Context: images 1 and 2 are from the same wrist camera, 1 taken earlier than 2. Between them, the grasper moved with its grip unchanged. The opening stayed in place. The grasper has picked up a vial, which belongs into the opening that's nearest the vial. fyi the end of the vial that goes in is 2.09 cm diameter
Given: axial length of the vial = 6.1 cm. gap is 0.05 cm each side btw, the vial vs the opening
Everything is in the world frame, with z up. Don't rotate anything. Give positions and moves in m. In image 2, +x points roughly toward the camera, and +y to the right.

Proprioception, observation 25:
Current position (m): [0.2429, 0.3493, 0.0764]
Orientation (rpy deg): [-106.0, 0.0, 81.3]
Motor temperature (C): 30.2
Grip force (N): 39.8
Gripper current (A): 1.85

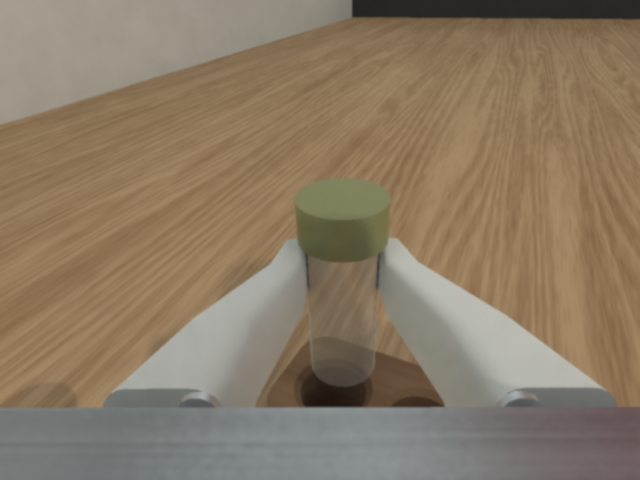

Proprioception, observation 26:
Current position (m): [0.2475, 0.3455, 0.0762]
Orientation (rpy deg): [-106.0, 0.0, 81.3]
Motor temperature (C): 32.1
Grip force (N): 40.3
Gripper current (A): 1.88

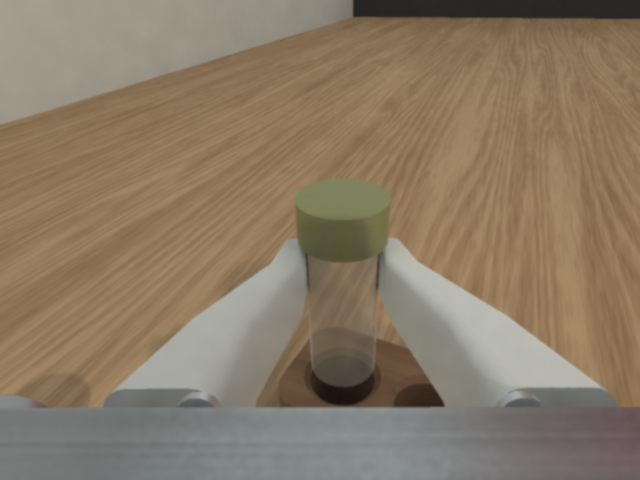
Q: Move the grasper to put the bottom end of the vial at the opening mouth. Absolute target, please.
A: [0.2474, 0.3454, 0.0709]
